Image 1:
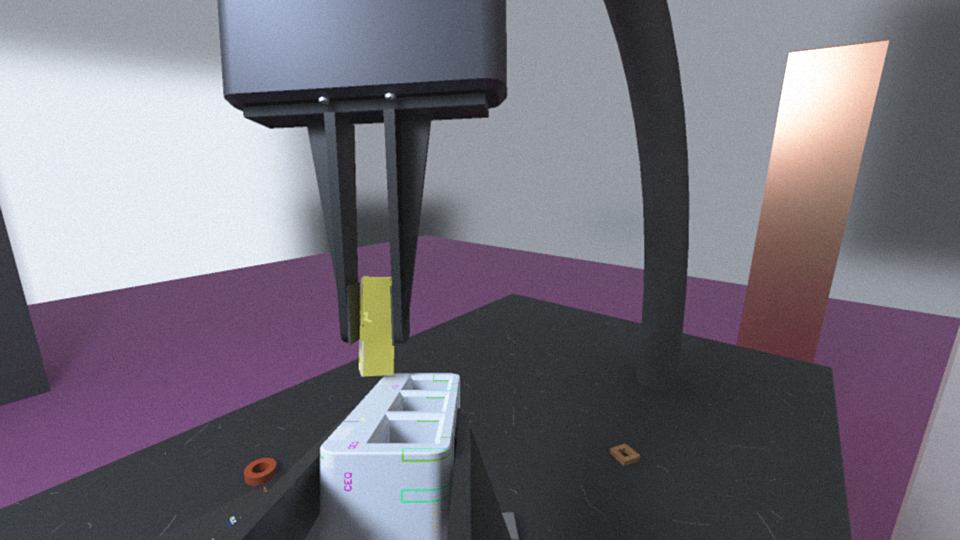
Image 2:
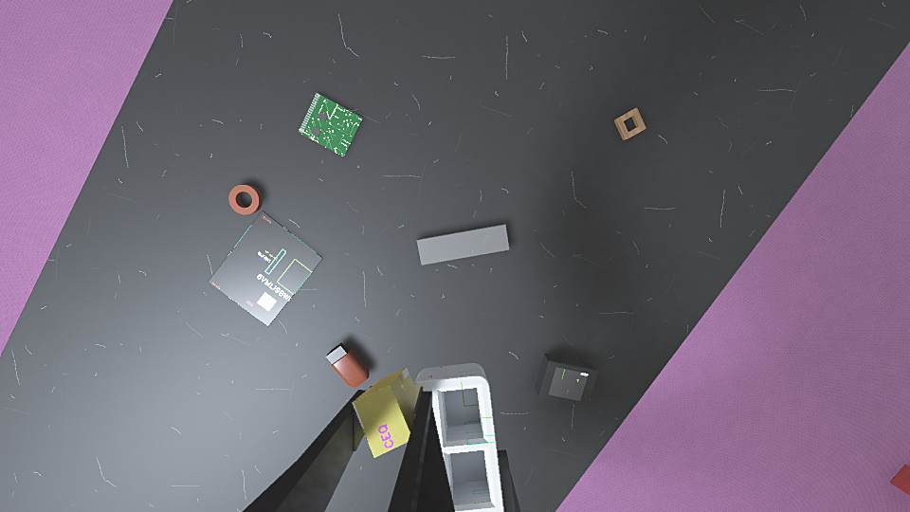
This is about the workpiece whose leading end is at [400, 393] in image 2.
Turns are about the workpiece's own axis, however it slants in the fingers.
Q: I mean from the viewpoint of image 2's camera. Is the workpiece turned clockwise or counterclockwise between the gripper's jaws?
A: counterclockwise

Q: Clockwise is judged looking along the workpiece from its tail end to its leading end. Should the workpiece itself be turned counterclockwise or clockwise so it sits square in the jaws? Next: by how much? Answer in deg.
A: clockwise, 25°

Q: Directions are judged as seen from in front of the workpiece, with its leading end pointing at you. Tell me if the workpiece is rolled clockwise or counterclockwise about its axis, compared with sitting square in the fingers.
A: clockwise
